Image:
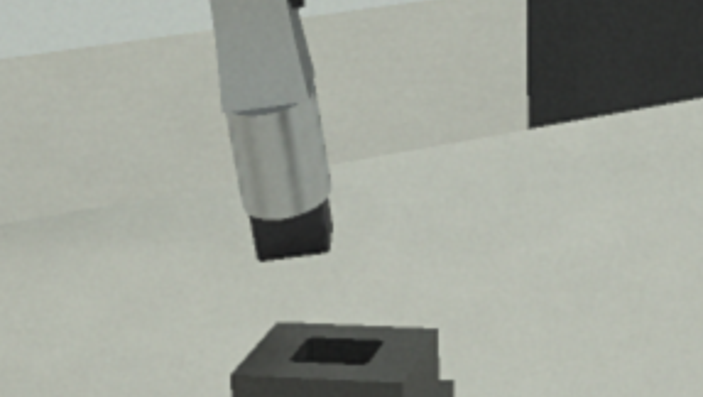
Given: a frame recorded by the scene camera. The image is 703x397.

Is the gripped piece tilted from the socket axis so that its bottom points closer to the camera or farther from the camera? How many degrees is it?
farther, 4°
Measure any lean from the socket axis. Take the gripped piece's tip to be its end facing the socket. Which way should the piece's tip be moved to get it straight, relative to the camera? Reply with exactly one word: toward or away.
toward
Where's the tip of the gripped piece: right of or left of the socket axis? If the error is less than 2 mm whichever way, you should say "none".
left
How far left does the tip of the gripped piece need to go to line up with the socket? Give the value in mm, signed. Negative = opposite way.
-5.6
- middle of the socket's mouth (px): (337, 350)
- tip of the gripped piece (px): (296, 245)
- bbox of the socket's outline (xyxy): [287, 336, 385, 365]
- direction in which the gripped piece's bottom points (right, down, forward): [0.14, 0.90, 0.42]
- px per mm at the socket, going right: 6.5
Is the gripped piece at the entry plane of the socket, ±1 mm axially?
no
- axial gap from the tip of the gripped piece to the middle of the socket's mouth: 16.7 mm
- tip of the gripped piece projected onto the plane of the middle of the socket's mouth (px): (300, 351)
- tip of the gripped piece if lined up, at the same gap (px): (333, 245)
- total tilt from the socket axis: 8°
